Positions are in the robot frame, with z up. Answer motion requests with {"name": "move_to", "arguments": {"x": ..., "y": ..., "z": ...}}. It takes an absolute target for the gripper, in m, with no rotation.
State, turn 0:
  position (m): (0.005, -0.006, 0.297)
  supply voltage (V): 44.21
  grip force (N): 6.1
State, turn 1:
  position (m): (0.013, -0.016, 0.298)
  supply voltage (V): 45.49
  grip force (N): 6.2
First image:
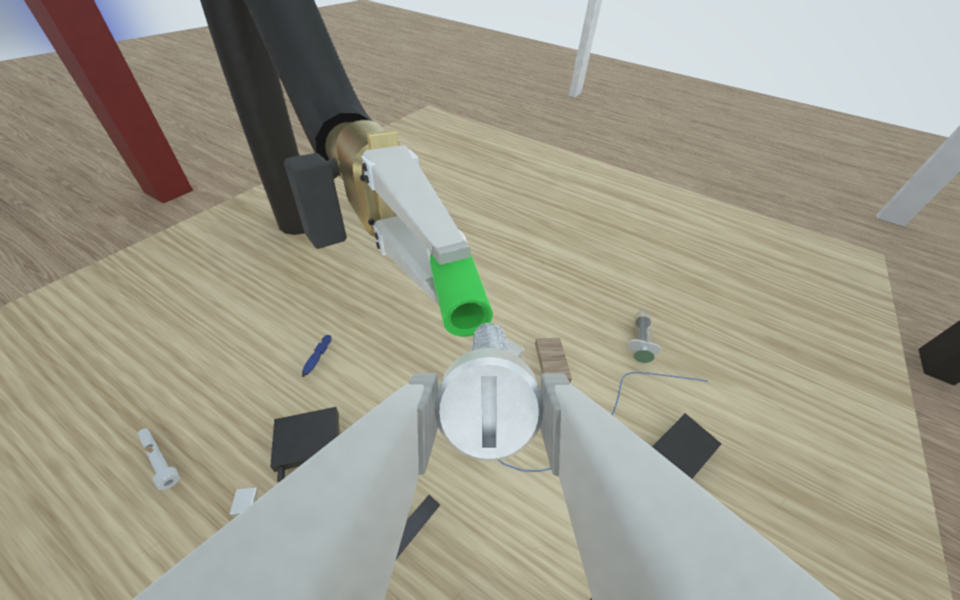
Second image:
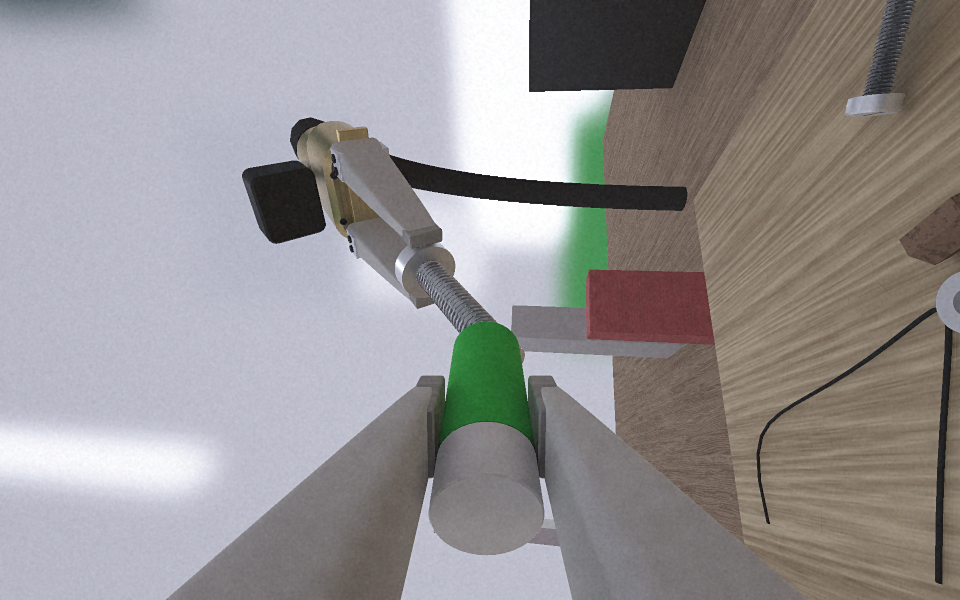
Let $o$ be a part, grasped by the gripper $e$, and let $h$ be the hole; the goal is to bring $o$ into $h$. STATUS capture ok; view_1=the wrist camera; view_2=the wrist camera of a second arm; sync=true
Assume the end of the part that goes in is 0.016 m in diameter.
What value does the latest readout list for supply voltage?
45.49 V
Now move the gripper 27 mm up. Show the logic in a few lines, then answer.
Now at (0.013, -0.016, 0.298)
Move by (0.000, 0.000, 0.027)
x: 0.013 + 0.000 = 0.013
y: -0.016 + 0.000 = -0.016
z: 0.298 + 0.027 = 0.325
Answer: {"name": "move_to", "arguments": {"x": 0.013, "y": -0.016, "z": 0.325}}
